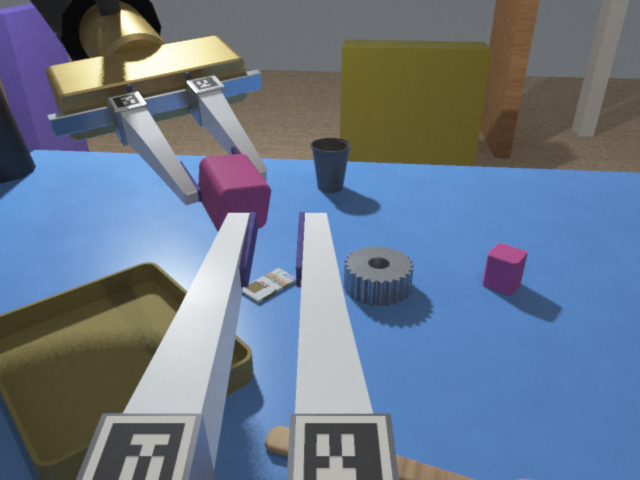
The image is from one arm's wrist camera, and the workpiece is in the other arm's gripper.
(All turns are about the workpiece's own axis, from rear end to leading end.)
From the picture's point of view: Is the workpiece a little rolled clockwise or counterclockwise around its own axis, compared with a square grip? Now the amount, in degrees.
Clockwise, 11°
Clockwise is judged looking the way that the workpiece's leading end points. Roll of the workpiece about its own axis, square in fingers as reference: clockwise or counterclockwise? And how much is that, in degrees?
Counterclockwise, 11°
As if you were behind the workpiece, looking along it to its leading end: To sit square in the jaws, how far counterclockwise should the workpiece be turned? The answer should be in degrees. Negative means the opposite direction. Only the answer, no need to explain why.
-11
